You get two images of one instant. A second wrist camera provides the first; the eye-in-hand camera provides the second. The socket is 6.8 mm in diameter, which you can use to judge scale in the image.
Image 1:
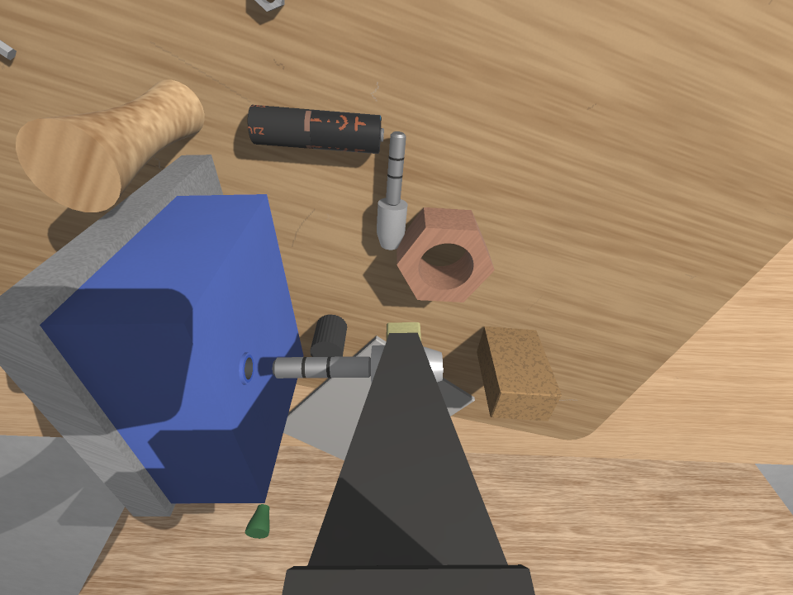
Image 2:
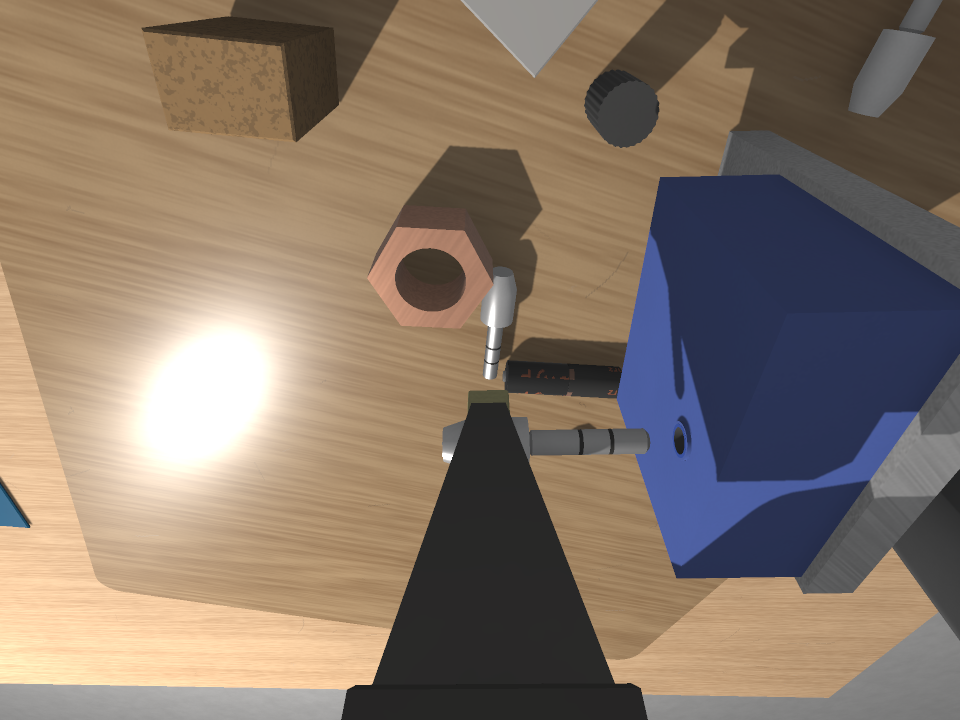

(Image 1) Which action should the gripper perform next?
It's lined up and straight, so guide it straight in.
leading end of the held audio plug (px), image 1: (274, 367)
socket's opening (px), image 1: (248, 368)
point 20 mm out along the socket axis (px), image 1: (313, 367)
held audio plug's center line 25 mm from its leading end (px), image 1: (356, 367)
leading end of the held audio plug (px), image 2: (647, 440)
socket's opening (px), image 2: (679, 440)
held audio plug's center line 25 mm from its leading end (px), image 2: (547, 442)
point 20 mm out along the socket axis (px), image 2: (599, 442)
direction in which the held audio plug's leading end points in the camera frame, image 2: [1.00, -0.02, -0.01]
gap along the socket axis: 7.9 mm
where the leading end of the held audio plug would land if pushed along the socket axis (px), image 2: (679, 440)
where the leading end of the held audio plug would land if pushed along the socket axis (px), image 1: (248, 368)
